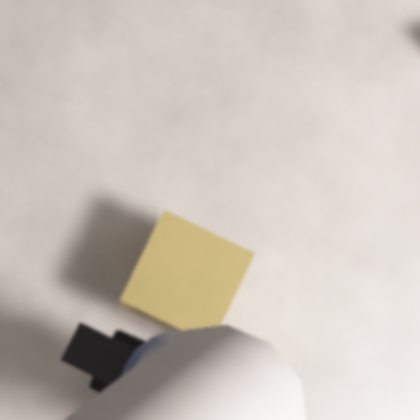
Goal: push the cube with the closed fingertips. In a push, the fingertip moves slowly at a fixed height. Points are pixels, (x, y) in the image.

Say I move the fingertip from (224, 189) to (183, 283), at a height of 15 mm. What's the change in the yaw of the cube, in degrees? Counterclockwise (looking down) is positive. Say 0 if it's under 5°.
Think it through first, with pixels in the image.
In the image, it goes mostly down.
The center of mass is at (184, 281).
The push's line passes through the center of mass.
Pushing down, through the center of mass, slides it with almost no turn.
Answer: 0
